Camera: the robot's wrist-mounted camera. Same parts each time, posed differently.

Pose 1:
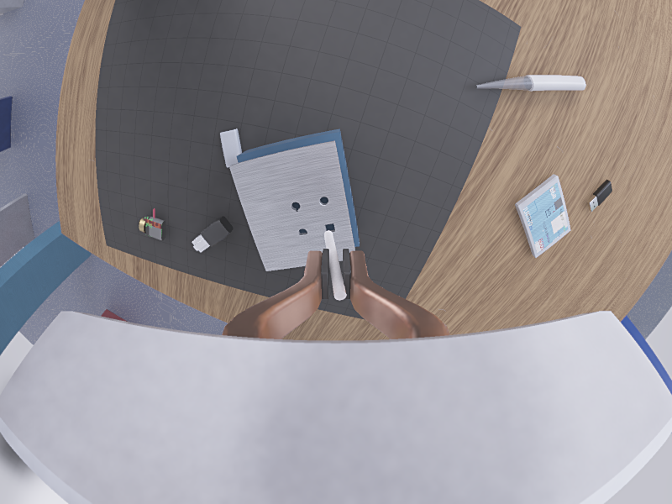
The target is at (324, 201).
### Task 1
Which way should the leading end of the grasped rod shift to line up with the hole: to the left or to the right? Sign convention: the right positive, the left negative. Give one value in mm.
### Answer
-5
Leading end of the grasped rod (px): (328, 234)

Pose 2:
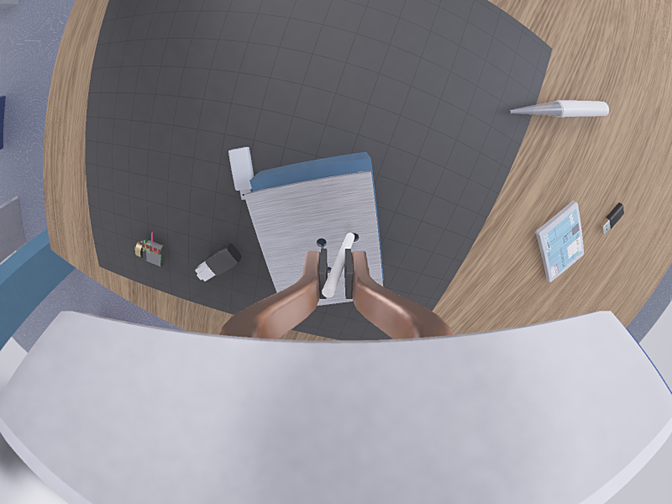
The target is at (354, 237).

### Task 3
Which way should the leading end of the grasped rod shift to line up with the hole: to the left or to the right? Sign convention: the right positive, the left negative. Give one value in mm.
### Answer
+2
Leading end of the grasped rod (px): (350, 236)

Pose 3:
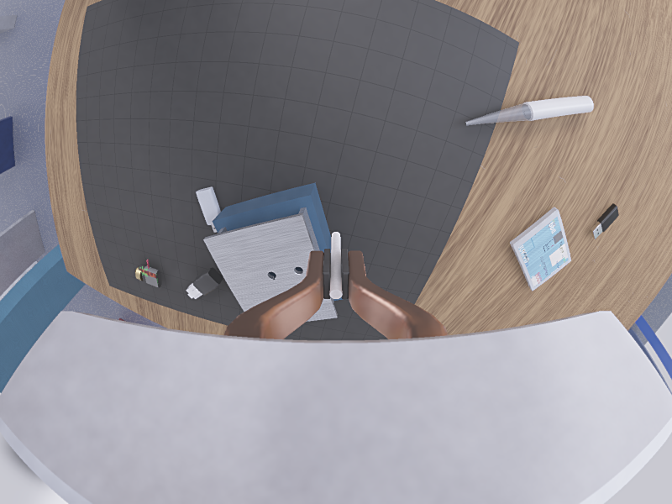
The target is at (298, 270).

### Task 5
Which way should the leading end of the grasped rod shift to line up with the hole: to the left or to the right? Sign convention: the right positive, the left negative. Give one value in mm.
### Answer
-15
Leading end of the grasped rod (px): (335, 235)

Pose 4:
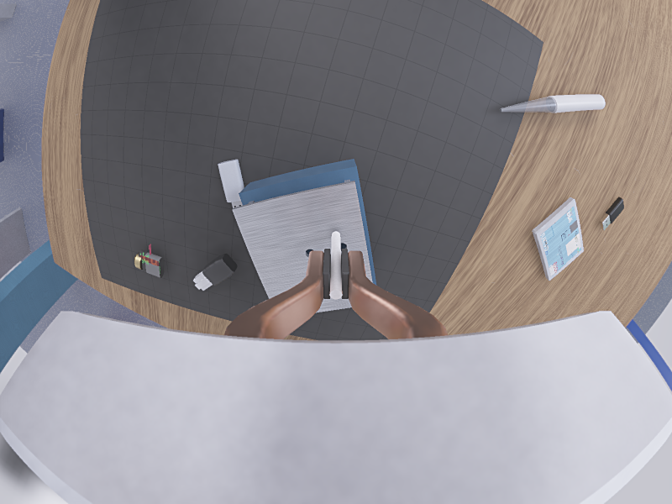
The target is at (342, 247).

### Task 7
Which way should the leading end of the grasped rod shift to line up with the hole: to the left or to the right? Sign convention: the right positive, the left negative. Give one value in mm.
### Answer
+3
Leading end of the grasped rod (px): (335, 235)

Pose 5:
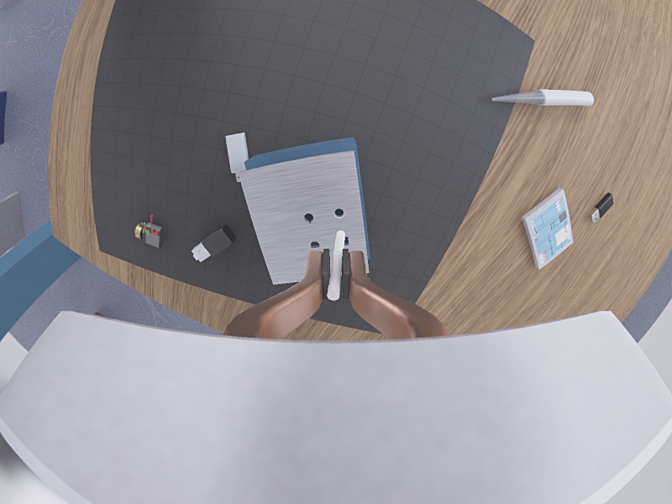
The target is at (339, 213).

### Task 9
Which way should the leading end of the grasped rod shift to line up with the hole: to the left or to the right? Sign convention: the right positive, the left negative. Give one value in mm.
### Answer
0
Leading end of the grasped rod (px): (340, 234)

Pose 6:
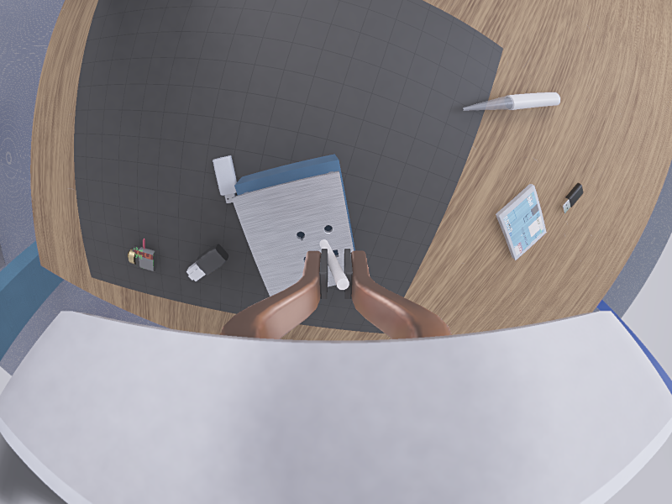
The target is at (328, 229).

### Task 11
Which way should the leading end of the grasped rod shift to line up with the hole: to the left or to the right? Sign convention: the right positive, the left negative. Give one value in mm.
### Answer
+4
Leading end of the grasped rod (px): (323, 243)

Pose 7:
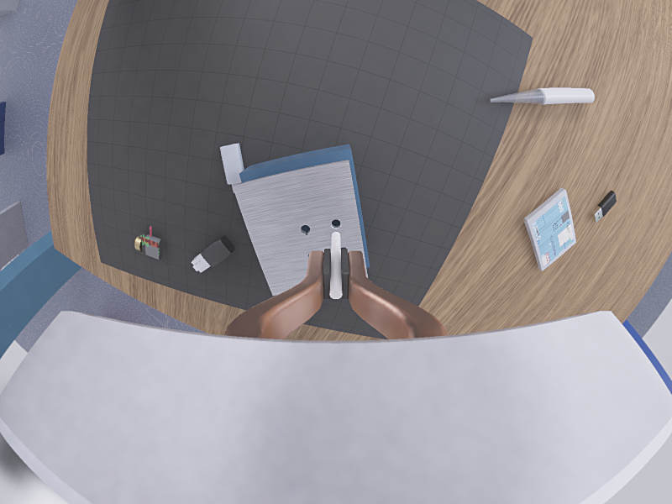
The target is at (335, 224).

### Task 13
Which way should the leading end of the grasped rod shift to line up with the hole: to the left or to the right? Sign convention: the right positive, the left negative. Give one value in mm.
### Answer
0
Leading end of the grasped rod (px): (335, 235)

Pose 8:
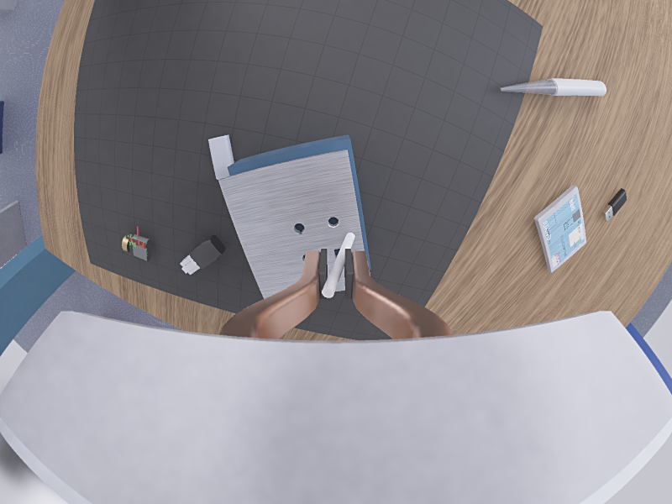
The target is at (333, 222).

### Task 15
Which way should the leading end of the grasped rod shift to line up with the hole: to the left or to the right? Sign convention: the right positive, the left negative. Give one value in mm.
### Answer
-8
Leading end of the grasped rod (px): (350, 236)
